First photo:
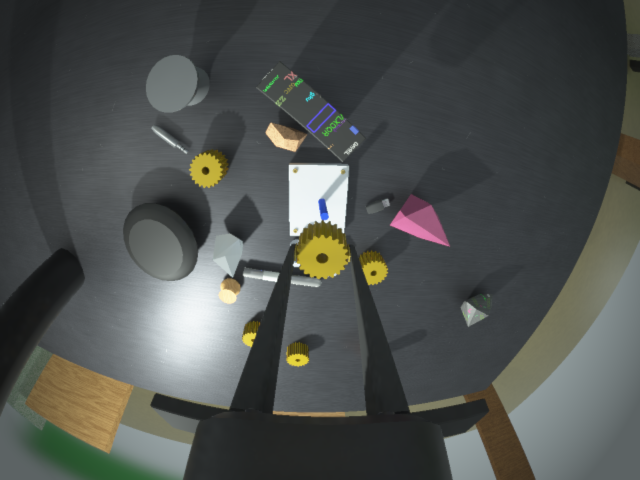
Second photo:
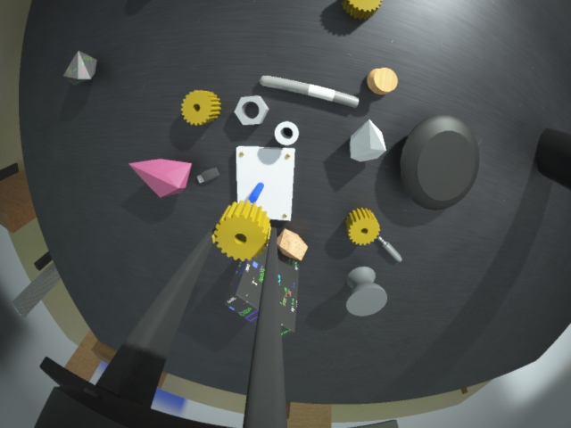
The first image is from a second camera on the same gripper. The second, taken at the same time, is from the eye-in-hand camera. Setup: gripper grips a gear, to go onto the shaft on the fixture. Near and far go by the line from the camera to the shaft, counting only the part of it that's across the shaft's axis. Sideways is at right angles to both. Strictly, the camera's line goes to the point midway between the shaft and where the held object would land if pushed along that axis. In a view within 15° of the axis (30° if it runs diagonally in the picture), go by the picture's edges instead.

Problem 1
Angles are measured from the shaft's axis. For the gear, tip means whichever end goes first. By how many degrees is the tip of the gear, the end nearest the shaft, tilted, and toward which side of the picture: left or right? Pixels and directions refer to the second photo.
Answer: 3.6° to the left
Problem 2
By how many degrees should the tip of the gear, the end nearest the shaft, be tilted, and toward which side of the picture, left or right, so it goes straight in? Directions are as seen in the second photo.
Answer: 3.6° to the right
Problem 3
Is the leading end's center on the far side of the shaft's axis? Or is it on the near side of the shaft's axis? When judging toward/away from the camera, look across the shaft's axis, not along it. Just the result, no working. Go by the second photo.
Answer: near side
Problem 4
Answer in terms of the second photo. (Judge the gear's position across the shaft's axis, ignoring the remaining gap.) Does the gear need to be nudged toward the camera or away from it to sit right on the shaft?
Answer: Away from it
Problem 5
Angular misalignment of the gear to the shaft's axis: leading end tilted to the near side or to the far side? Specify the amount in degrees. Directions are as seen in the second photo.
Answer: far side, 2.6 degrees
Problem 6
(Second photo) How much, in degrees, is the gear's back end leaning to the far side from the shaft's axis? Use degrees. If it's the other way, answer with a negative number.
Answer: -2.6
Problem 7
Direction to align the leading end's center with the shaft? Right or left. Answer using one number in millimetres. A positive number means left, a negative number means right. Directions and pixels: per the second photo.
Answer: 3.9
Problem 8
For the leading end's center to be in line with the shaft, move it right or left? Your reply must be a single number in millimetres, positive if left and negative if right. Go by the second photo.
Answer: 3.9
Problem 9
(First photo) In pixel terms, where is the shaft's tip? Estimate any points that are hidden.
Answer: [324, 216]
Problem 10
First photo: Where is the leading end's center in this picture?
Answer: [322, 241]
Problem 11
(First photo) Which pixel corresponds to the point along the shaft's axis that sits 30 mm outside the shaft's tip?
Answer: [327, 233]
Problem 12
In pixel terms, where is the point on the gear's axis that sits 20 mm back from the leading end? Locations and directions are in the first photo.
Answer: [322, 257]
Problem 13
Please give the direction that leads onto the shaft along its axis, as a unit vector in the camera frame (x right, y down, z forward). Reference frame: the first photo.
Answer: [-0.06, -0.48, 0.87]
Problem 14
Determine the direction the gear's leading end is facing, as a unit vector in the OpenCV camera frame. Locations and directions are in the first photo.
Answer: [0.02, -0.49, 0.87]
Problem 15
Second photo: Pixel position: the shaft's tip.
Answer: [252, 199]
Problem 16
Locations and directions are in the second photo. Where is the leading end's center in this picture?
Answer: [246, 222]
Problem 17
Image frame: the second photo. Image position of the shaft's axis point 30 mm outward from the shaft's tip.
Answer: [243, 215]
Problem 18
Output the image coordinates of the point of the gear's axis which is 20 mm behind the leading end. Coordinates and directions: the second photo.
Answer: [240, 237]
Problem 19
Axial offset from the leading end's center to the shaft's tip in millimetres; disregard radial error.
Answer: 41.2 mm
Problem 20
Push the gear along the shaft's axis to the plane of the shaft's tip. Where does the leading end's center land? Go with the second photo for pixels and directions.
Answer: [258, 199]
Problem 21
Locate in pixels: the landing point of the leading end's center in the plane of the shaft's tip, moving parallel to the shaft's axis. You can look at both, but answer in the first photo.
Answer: [319, 217]
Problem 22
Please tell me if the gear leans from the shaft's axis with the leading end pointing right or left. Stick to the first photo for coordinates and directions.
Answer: right
